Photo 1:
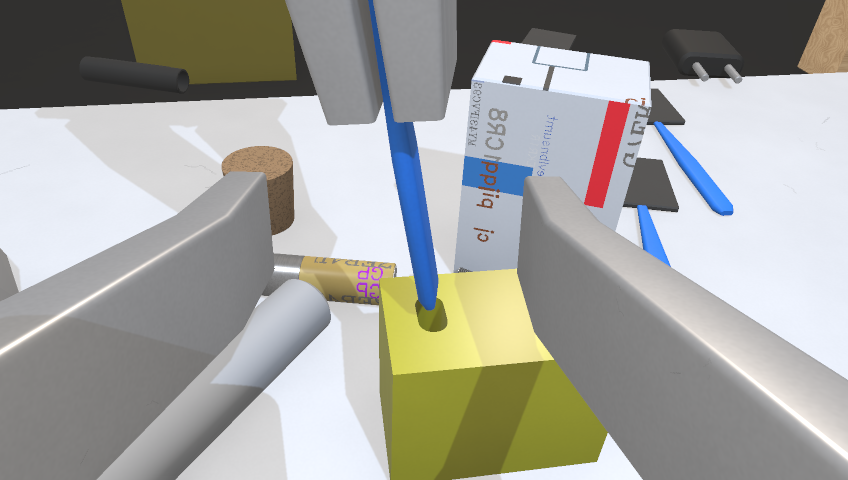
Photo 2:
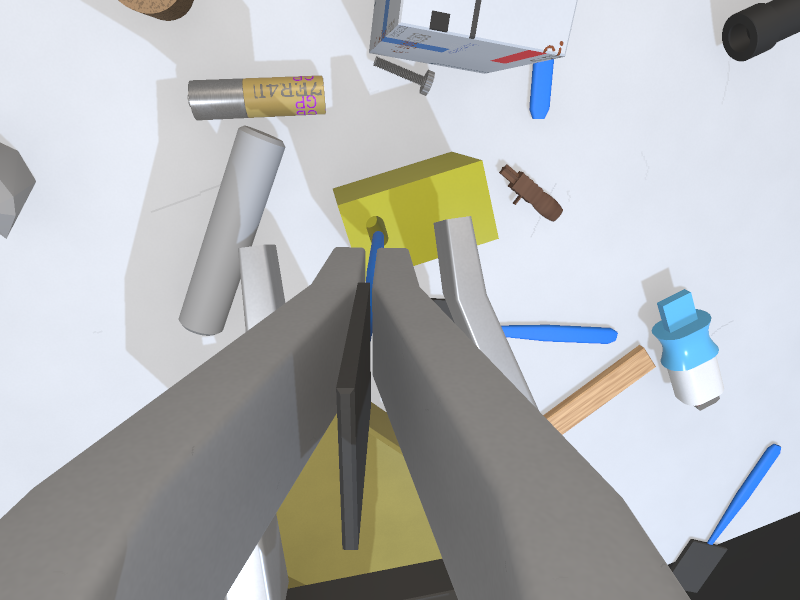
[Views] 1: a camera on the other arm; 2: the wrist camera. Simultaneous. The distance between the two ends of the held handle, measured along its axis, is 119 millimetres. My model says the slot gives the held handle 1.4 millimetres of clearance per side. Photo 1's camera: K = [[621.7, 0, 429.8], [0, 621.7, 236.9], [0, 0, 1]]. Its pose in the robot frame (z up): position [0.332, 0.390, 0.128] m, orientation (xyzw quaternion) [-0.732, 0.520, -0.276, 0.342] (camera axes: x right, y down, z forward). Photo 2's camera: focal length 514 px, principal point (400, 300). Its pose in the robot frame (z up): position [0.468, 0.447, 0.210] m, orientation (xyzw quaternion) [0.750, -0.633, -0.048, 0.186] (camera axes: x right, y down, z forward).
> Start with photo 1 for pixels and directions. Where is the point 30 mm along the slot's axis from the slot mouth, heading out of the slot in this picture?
(438, 207)

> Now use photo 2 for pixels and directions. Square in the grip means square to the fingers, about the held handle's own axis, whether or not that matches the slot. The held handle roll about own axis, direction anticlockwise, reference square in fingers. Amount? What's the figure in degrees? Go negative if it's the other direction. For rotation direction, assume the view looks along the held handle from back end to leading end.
0.0

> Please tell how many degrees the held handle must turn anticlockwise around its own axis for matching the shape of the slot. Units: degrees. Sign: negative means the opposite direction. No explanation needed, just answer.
16.4

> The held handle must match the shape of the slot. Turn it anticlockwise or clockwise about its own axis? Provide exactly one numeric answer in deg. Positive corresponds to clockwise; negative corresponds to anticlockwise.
-16.4

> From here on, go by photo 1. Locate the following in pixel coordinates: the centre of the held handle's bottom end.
(430, 301)

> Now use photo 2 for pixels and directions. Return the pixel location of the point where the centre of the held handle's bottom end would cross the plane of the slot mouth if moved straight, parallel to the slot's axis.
(376, 236)

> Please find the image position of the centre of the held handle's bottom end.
(378, 240)

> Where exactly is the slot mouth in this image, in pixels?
(377, 231)

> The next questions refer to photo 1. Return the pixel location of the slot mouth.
(431, 313)

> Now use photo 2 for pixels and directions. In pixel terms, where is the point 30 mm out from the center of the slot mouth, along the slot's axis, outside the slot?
(389, 252)

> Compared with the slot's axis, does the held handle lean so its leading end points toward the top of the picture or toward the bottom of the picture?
up

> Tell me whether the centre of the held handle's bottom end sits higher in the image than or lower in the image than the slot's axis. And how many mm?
1.9 mm lower

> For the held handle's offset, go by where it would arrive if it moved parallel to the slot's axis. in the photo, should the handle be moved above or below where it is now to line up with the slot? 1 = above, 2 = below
1

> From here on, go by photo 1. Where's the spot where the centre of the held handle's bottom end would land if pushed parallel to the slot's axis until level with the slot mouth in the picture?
(429, 319)

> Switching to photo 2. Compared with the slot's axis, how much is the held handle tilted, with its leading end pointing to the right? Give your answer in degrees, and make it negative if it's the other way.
9.4

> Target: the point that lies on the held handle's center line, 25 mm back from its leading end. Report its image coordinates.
(375, 263)

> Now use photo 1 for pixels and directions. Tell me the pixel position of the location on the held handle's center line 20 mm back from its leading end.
(418, 233)

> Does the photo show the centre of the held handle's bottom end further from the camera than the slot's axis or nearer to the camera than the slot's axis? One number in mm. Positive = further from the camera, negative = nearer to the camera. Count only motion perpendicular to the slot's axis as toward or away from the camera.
-1.9

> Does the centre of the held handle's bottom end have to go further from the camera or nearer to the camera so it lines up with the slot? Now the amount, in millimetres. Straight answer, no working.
1.9 mm further
